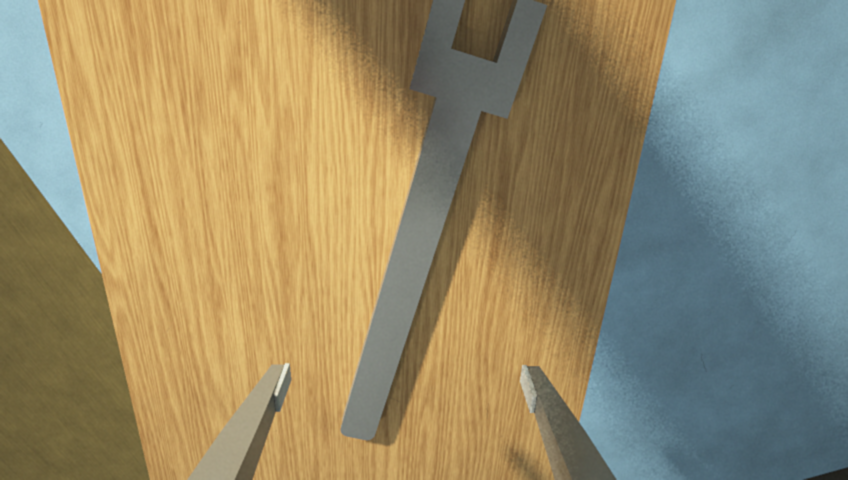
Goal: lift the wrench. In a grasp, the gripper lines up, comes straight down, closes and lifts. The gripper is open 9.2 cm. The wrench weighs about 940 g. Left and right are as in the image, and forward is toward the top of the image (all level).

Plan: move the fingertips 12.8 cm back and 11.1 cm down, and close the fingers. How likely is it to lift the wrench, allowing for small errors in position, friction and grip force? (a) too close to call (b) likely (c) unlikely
c

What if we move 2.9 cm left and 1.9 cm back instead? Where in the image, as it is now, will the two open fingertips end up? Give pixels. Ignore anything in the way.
(224, 409) and (447, 410)

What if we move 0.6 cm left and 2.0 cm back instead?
(282, 411) and (503, 411)
